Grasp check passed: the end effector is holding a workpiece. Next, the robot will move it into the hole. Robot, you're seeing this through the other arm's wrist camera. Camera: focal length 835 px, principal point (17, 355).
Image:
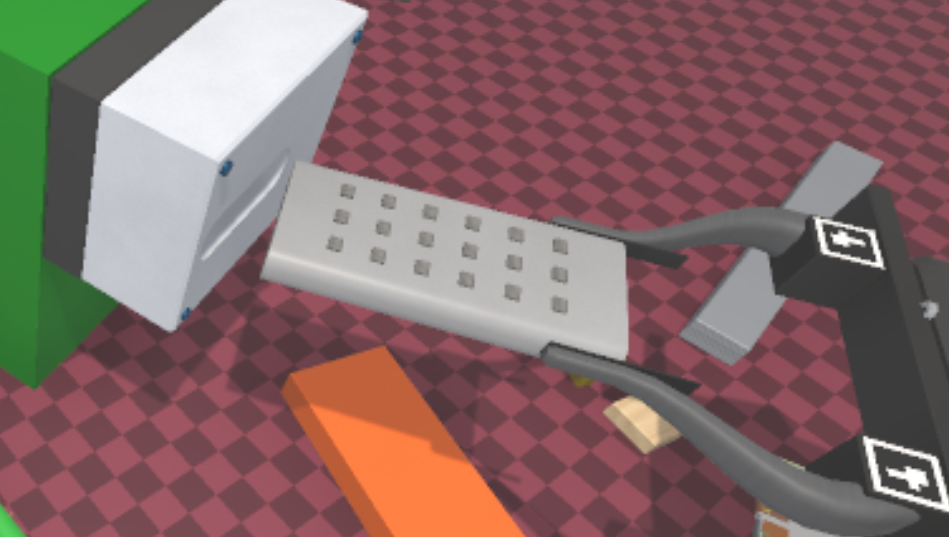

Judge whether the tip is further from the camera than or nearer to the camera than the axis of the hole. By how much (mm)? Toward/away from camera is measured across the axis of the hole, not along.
Can't tell exactly from this view: somewhere between 6.0 mm nearer and 8.0 mm further. I'd look again from closer, or from another side.
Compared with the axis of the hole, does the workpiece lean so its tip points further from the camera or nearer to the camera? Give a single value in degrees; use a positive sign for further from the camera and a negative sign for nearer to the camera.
-13.2
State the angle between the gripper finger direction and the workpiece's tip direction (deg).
0.0°
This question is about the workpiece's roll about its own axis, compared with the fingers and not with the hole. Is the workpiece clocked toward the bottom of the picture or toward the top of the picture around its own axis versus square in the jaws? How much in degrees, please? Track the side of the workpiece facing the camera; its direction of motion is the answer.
0.0°
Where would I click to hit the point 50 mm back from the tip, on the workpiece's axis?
(449, 263)
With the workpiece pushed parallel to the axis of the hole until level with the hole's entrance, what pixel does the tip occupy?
(249, 201)
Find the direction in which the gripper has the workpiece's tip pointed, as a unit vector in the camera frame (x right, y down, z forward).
[-0.93, -0.30, 0.21]
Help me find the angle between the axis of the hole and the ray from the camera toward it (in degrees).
76.3°
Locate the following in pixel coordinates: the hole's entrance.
(246, 202)
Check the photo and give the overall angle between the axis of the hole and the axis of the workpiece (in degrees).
18.1°
